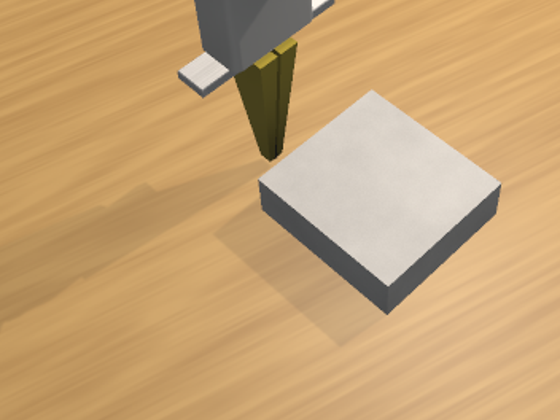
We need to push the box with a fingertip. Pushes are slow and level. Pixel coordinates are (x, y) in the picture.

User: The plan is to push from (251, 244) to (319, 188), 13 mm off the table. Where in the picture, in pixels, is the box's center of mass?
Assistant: (379, 196)

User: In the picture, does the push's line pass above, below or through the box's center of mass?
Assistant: Above it

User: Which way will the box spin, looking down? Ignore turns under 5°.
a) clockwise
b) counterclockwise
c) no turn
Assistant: a
